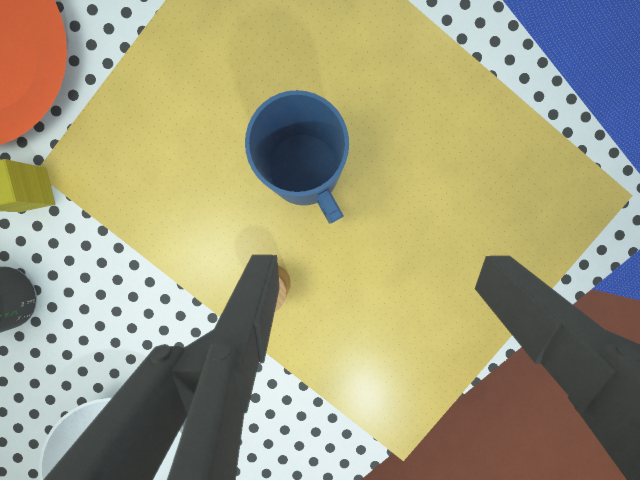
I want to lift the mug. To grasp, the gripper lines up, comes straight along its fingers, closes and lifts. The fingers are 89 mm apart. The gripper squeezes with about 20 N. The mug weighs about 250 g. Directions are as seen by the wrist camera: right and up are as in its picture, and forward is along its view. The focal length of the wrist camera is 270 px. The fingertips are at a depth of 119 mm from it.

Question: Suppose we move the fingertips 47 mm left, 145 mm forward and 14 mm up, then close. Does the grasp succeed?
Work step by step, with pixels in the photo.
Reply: Open fingertips: (253, 240) and (344, 240)
Their height above the table: 54 mm
Way in: clear.
Between the pads: nothing. They close 11 mm to the side of it.
Answer: No.
